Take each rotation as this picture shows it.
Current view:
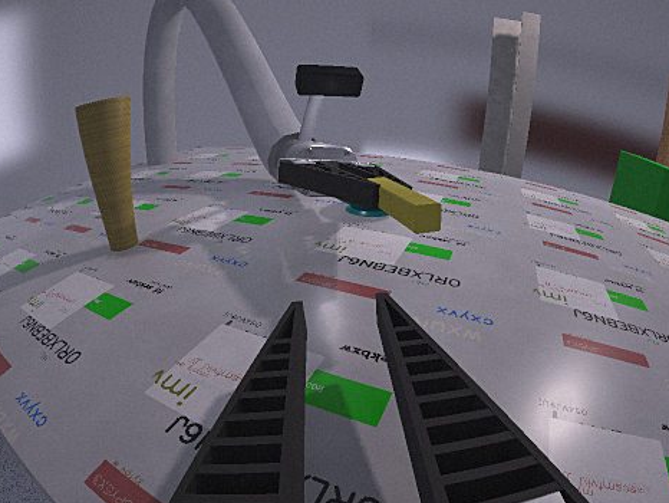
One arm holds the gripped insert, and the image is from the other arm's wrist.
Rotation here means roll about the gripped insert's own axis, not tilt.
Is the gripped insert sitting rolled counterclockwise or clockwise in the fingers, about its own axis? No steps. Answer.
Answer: Counterclockwise
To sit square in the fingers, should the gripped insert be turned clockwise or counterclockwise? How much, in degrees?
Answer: Clockwise, 10°
